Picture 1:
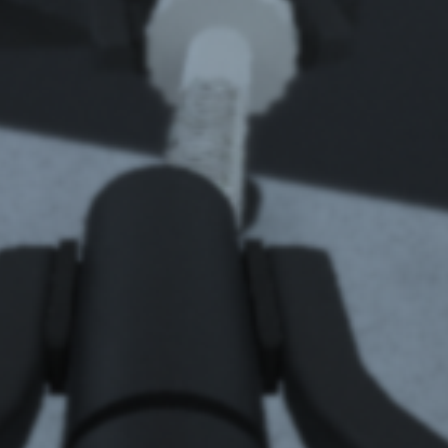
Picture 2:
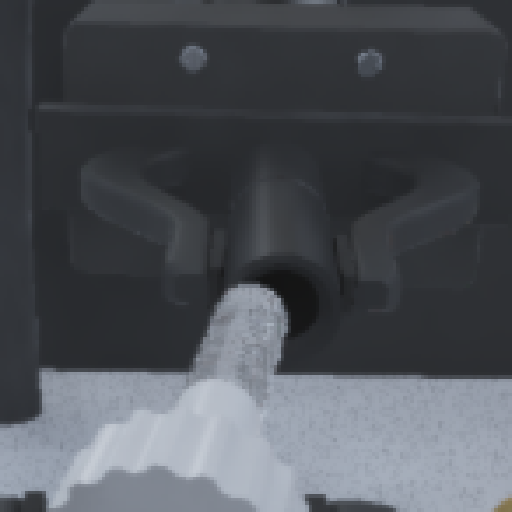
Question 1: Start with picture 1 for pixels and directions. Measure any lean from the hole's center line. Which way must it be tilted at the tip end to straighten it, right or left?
right

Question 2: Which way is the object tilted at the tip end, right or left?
Left

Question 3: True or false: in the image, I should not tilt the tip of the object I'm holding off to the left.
True

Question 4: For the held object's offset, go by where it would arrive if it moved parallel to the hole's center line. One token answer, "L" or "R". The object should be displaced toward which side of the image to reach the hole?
L
